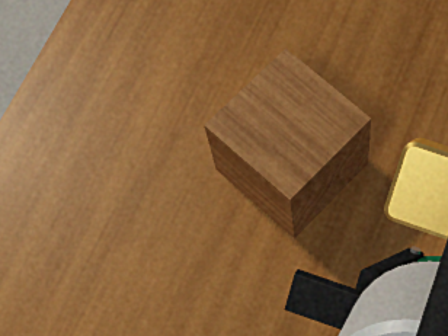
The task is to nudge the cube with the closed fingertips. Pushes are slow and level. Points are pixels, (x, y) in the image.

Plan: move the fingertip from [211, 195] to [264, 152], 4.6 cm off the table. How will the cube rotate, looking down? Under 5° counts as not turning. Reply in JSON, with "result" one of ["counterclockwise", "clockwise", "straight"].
{"result": "straight"}
